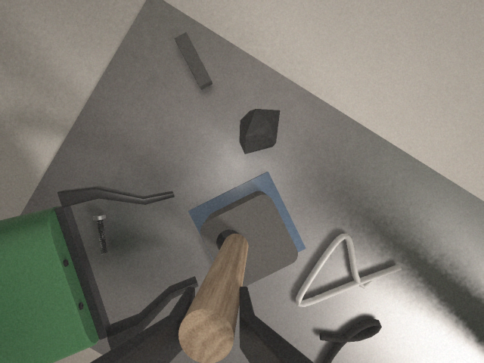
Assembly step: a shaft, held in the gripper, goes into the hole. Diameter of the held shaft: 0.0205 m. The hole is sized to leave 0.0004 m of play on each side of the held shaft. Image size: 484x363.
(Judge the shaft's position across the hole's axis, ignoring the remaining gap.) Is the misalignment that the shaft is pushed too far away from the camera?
Yes
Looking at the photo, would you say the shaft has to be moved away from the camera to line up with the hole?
No
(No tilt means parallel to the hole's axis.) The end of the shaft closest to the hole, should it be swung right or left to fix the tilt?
It should be swung left.
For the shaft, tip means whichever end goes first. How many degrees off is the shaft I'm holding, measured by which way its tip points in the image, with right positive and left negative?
5°
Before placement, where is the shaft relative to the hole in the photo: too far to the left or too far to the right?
It's too far to the right.
